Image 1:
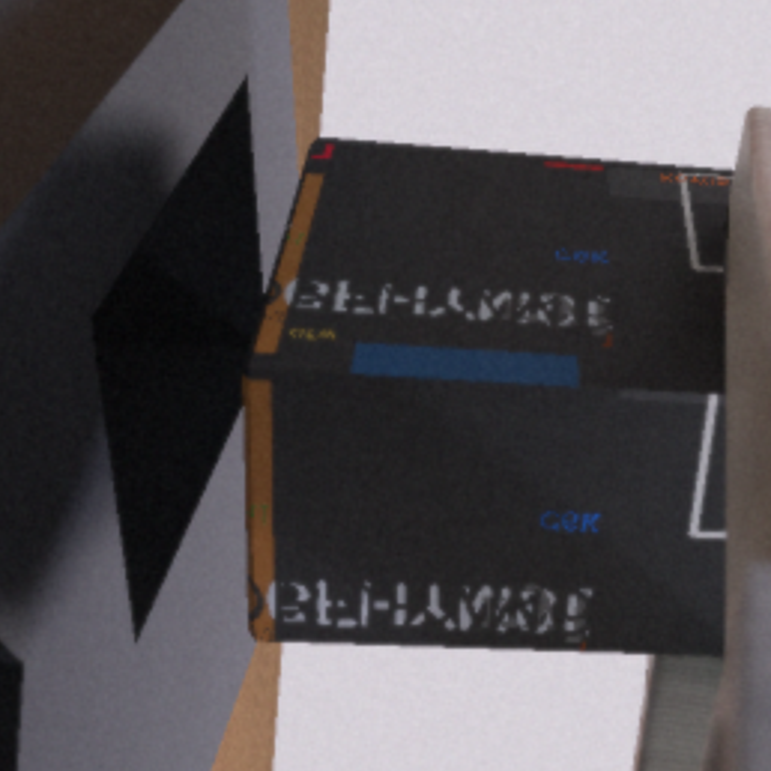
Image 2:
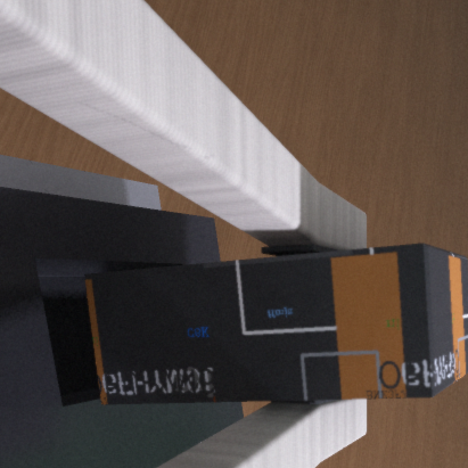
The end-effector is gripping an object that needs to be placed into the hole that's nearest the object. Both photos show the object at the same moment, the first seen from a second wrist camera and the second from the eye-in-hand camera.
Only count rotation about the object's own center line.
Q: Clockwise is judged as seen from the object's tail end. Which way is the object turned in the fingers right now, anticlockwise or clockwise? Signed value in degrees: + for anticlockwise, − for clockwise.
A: 3

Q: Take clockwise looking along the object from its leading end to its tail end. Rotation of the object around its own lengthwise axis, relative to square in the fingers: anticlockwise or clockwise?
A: Clockwise

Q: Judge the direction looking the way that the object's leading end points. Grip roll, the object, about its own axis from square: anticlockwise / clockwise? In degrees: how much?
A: Anticlockwise, 3°

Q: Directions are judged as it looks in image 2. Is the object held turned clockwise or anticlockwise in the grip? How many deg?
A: Anticlockwise, 3°
